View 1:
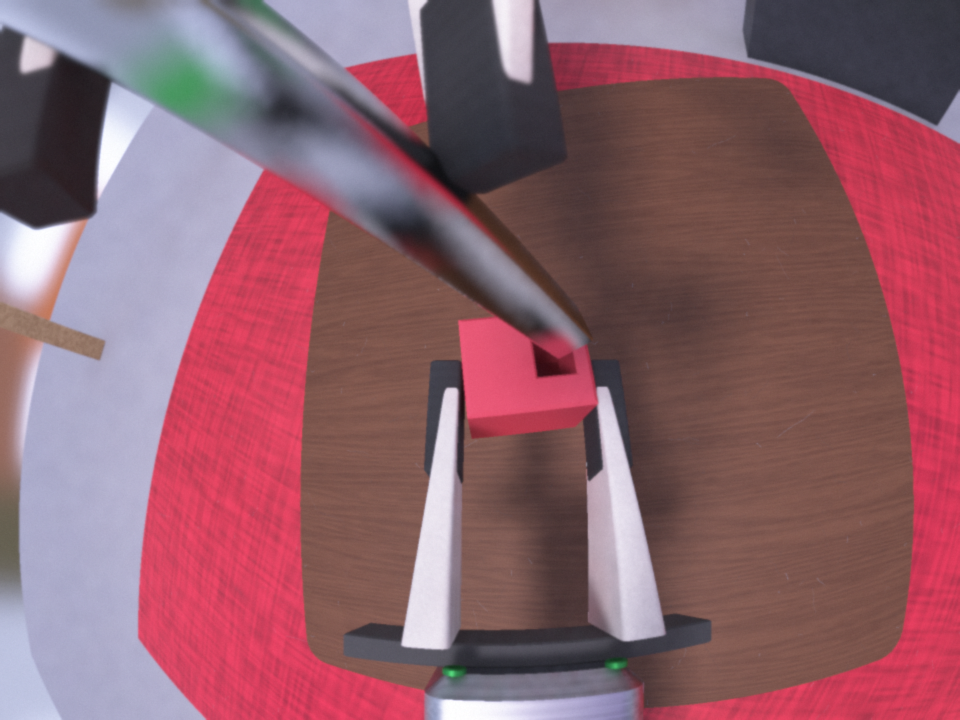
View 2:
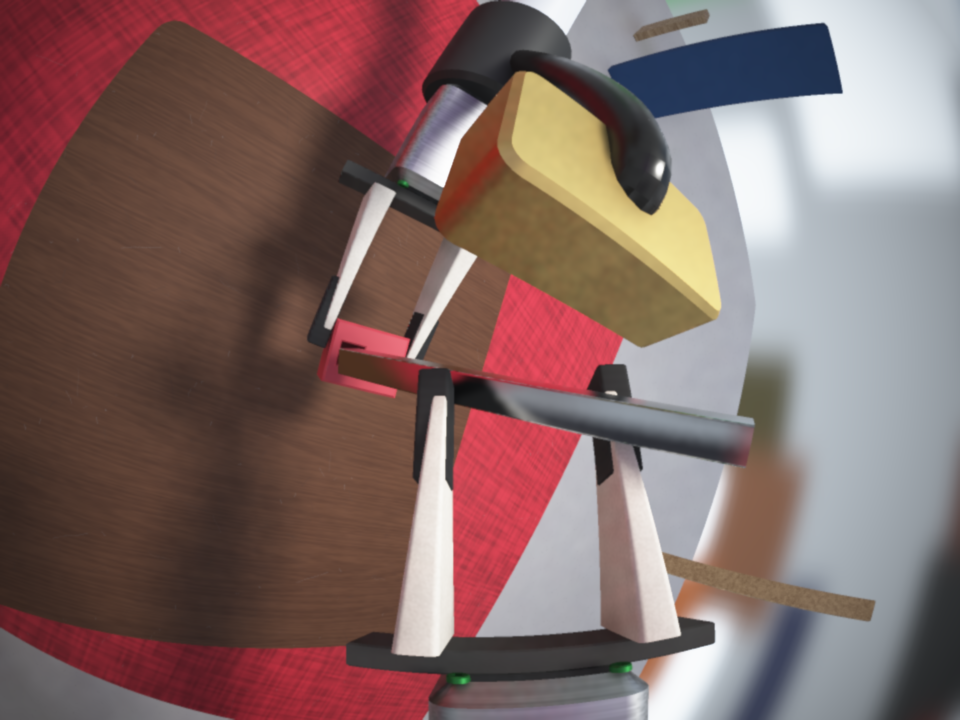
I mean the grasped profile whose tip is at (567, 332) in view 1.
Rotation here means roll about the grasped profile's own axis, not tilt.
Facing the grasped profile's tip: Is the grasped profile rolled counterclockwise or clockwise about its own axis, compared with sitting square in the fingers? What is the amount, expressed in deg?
Counterclockwise, 12°

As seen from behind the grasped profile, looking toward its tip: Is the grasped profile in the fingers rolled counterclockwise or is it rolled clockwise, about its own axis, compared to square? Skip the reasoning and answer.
Clockwise
